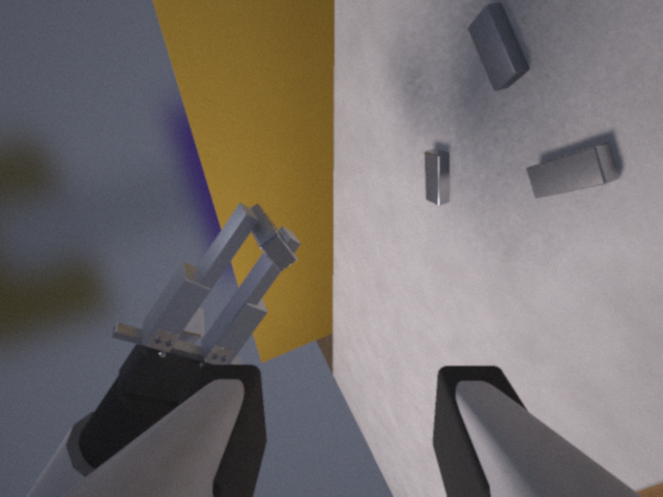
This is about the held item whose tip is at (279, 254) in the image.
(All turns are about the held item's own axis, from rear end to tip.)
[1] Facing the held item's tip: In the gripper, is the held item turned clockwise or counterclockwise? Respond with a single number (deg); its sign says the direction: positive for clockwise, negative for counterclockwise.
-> 21

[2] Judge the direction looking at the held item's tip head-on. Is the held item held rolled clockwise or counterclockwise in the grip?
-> Clockwise

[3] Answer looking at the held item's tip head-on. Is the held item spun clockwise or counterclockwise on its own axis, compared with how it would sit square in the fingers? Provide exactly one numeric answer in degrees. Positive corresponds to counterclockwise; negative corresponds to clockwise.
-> -21
